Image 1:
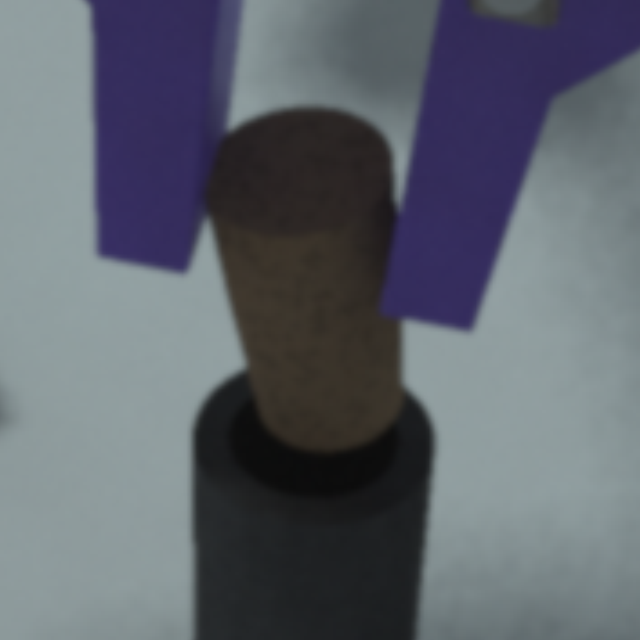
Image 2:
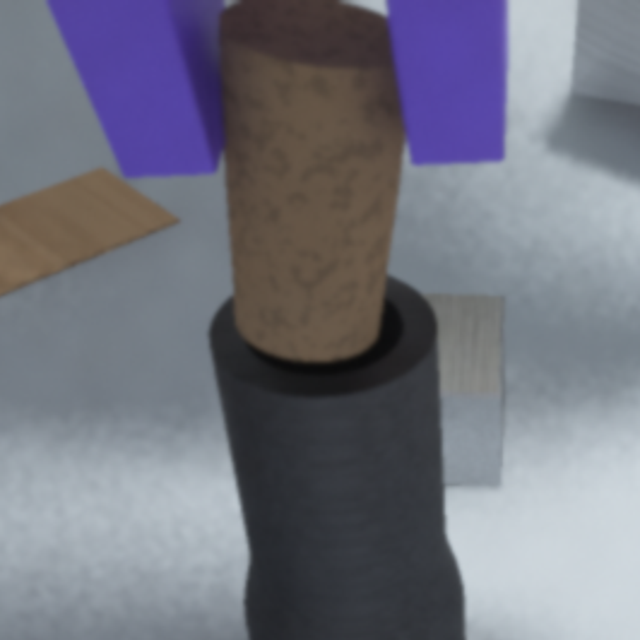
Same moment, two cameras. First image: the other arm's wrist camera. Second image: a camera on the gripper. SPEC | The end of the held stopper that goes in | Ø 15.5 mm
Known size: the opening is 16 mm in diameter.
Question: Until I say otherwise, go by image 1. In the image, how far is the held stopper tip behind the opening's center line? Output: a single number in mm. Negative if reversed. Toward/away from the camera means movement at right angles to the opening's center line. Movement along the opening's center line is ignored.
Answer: 2.9
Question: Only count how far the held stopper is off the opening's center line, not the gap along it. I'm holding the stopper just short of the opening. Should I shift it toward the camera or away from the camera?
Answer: I should shift it toward the camera.
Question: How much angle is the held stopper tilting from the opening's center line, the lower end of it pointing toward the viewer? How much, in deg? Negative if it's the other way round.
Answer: -4.1
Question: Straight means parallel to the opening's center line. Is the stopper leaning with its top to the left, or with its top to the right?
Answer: Top to the left
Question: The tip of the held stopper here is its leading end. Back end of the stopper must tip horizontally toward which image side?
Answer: Right
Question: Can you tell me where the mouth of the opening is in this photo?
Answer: (313, 437)
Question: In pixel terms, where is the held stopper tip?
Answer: (330, 395)
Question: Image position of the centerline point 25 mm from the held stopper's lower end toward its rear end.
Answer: (301, 199)
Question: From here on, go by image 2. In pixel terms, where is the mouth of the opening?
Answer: (324, 327)
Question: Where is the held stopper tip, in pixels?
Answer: (307, 323)
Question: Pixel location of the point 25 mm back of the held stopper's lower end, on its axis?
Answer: (317, 70)
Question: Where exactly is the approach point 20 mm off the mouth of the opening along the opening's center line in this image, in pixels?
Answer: (303, 144)
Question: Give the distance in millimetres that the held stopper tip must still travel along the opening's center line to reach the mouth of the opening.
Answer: 2.7 mm
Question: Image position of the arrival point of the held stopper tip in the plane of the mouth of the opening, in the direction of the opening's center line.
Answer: (310, 345)
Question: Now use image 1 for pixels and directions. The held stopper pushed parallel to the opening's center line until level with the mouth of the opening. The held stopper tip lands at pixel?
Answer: (329, 416)
